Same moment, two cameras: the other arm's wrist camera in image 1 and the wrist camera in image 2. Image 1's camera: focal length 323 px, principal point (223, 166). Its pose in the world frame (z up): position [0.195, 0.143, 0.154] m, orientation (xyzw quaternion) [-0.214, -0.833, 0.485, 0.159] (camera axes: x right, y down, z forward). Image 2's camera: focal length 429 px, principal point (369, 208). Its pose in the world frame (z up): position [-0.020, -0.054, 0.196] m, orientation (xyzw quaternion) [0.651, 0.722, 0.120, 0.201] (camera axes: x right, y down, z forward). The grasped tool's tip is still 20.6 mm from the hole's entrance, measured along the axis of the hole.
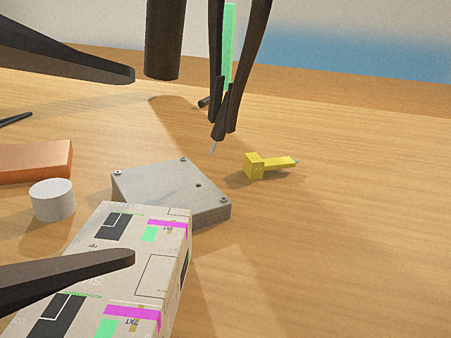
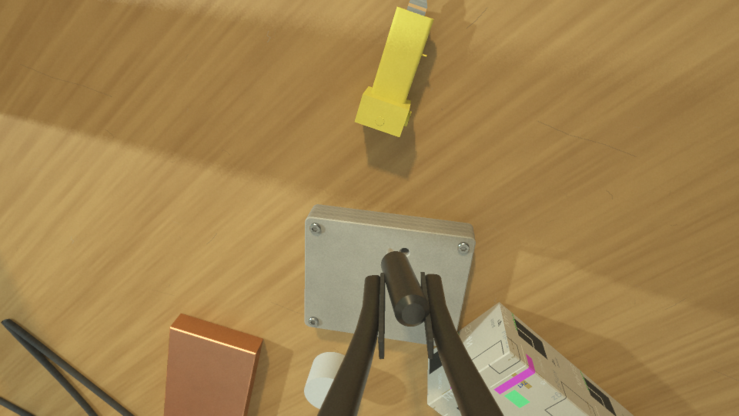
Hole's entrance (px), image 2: (404, 252)
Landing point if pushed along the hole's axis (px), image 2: (392, 225)
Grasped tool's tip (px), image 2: (388, 248)
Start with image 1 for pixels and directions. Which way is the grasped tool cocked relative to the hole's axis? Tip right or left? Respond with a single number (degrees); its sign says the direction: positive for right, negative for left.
-16
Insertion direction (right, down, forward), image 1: [-0.06, 0.88, 0.48]
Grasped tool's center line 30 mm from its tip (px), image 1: (222, 123)
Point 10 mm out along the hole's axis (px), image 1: (198, 174)
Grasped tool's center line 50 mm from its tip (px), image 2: (409, 303)
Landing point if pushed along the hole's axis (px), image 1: (209, 177)
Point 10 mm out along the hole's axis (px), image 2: (403, 263)
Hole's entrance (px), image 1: (198, 185)
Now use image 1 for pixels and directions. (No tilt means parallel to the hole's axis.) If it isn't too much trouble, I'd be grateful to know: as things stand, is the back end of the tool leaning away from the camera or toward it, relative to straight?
Toward
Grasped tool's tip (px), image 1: (210, 155)
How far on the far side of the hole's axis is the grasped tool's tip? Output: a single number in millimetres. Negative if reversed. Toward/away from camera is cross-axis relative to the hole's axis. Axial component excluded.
13.1
